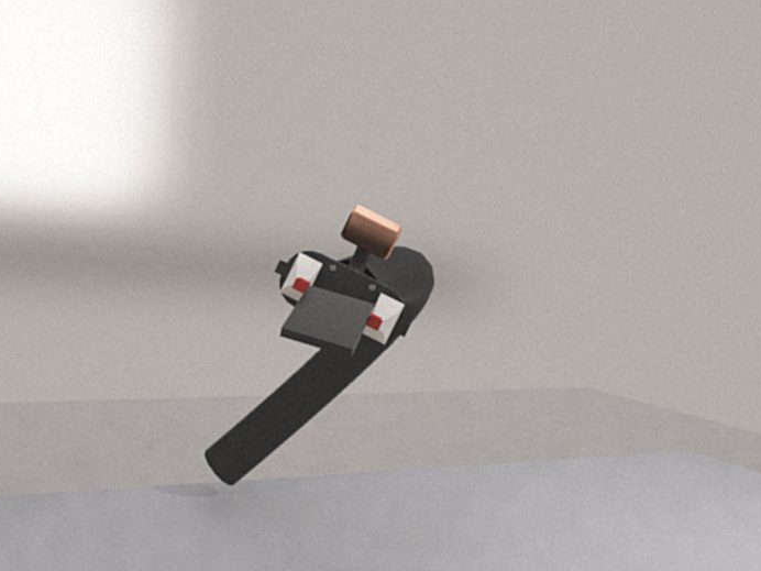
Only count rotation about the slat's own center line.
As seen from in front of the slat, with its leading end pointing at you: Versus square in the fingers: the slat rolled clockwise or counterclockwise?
counterclockwise
